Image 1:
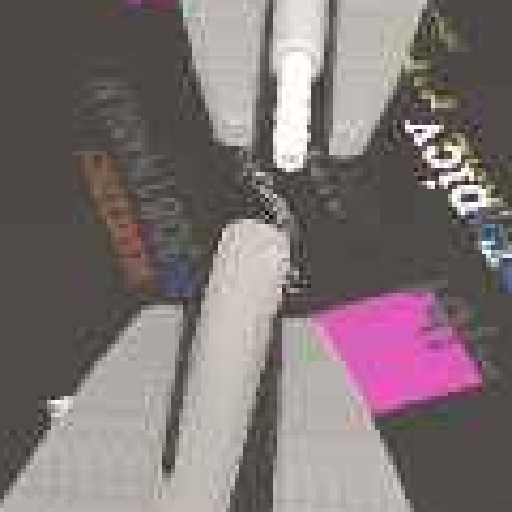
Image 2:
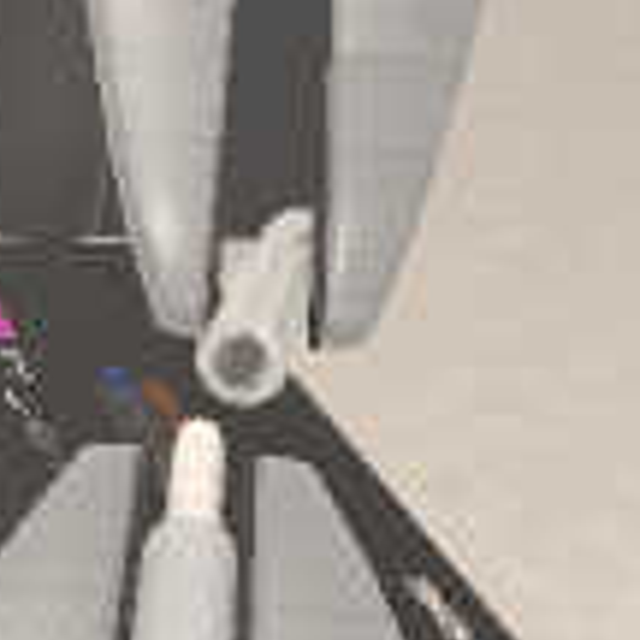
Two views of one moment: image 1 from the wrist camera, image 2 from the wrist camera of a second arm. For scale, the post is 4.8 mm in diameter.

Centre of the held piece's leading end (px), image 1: (257, 241)
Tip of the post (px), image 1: (289, 159)
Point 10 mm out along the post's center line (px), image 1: (285, 211)
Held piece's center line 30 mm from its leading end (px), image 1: (203, 447)
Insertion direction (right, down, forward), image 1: [0.11, -0.74, 0.67]
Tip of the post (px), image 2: (199, 437)
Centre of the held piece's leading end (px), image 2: (241, 362)
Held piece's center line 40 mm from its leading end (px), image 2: (292, 261)
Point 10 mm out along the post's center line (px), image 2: (204, 386)
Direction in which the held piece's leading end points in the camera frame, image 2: [-0.22, 0.32, -0.92]
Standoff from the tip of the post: 15.8 mm
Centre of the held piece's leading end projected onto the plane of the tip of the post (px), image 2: (236, 441)
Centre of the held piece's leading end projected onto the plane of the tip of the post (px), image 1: (264, 157)
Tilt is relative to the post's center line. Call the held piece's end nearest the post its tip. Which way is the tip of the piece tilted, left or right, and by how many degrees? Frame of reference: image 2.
Left, 7 degrees
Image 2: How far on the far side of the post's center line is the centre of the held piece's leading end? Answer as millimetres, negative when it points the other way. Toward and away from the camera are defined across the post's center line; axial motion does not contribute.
0.2
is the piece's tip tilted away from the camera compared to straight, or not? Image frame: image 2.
no
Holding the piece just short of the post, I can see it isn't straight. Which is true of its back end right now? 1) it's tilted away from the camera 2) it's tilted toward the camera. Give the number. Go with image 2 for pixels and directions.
1
